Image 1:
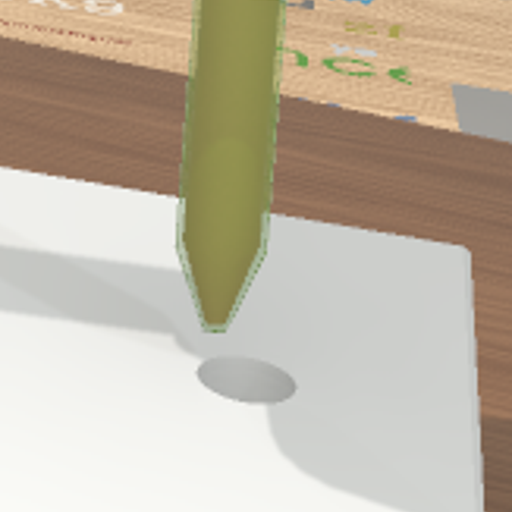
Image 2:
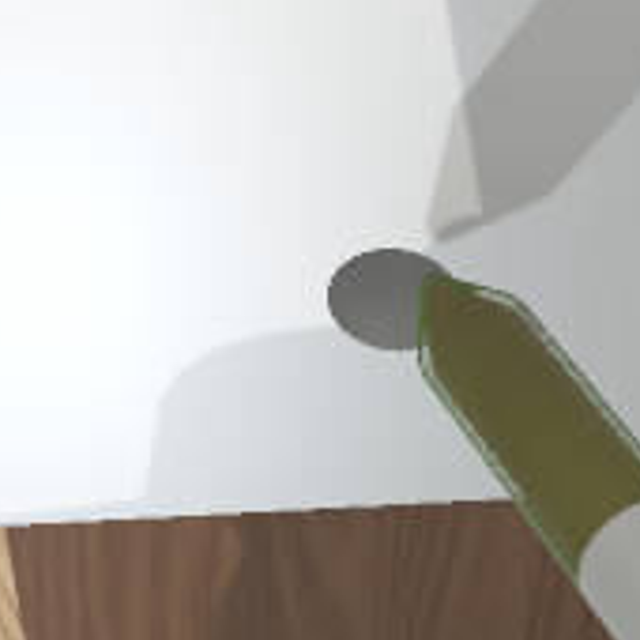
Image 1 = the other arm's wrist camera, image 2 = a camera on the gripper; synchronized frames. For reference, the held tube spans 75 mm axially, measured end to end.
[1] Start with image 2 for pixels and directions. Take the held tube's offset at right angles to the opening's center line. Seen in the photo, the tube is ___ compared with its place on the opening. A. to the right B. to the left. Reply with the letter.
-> A

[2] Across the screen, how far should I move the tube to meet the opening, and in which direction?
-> 3.1 mm to the left

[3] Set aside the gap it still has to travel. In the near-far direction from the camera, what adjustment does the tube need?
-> Move it farther from the camera.

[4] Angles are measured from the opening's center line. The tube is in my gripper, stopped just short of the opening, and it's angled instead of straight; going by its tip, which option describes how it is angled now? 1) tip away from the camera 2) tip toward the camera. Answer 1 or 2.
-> 1

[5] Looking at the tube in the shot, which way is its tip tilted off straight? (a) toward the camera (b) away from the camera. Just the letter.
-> b

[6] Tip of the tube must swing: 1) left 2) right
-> 2

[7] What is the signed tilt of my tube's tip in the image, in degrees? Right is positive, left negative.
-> -20°
